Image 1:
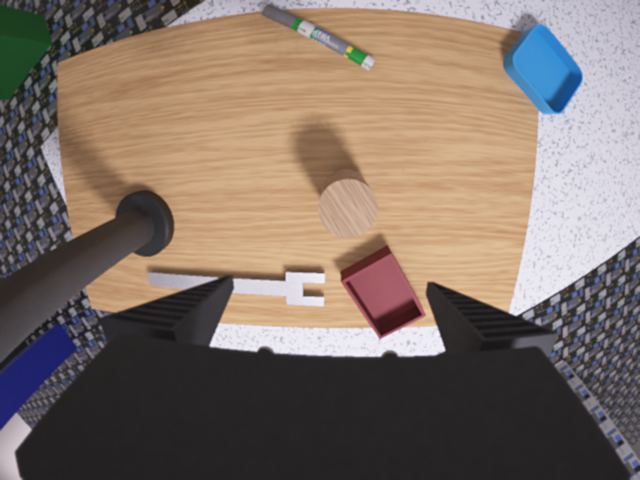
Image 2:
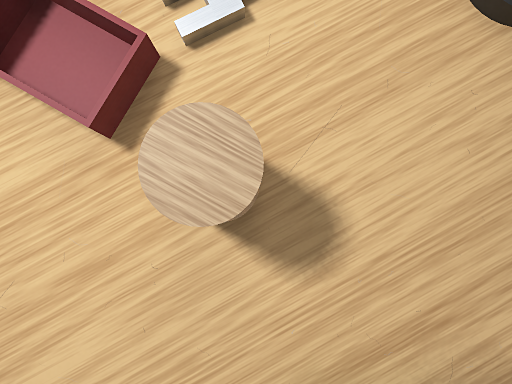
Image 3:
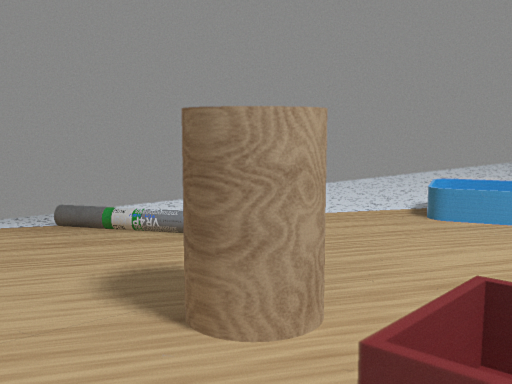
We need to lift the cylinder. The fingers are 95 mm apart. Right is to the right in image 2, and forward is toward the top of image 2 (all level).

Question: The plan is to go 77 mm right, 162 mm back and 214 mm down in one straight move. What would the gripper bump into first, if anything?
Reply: Nothing
